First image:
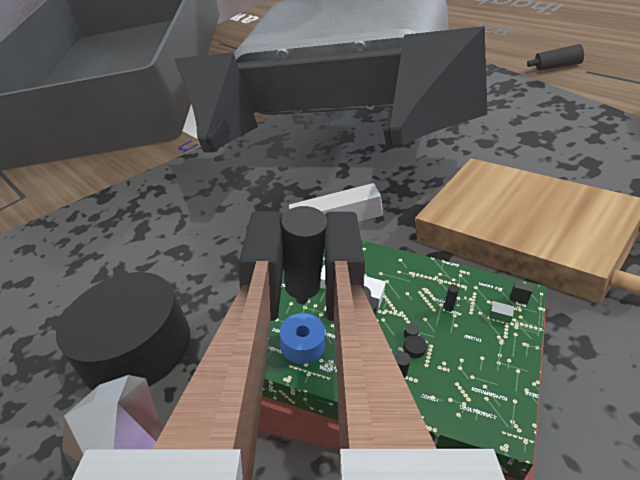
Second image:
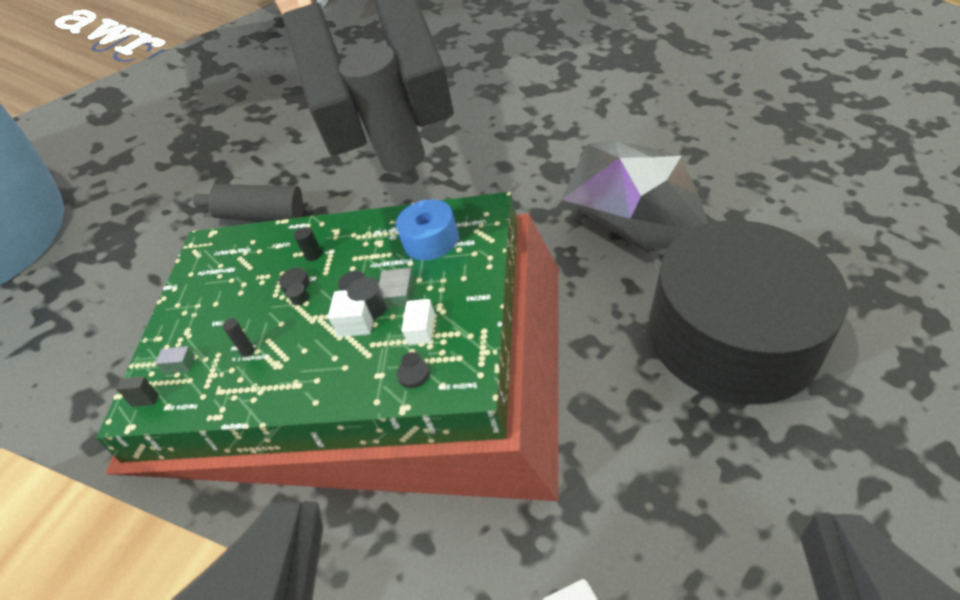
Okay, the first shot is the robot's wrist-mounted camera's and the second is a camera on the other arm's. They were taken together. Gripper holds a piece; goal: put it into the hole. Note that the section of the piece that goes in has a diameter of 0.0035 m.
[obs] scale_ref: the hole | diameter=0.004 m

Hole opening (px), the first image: (302,331)
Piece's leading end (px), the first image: (301,299)
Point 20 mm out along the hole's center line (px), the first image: (302,282)
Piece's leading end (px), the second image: (411,179)
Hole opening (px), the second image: (423,218)
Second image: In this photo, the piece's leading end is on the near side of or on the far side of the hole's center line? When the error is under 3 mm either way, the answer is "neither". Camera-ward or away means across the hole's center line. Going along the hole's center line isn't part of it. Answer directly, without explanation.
neither
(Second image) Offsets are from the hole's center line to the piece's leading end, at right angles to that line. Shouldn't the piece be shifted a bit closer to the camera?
No
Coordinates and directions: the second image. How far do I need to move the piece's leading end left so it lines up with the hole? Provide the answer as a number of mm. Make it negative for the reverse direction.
0.2
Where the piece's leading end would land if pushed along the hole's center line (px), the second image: (426,222)
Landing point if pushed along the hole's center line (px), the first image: (301,327)
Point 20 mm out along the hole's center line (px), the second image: (397,144)
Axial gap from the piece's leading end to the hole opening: 11.8 mm
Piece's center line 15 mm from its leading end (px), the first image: (303,259)
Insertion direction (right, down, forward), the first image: [-0.02, 0.73, 0.69]
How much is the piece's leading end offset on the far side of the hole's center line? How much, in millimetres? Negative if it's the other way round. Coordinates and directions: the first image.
1.4
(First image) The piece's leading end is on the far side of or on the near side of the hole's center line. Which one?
Far side
